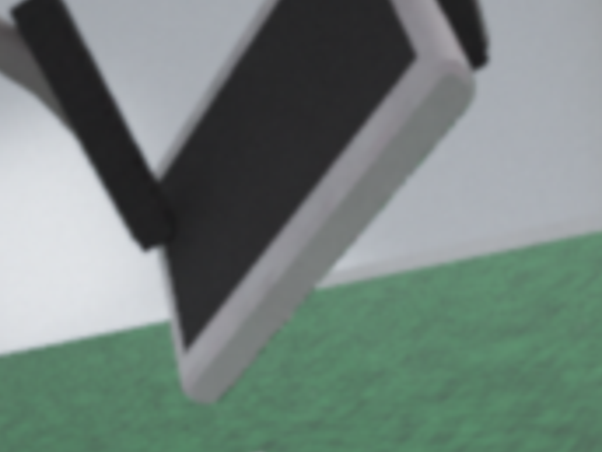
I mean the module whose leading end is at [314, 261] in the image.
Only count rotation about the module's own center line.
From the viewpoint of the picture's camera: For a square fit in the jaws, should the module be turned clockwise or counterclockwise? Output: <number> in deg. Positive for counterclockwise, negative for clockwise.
-26
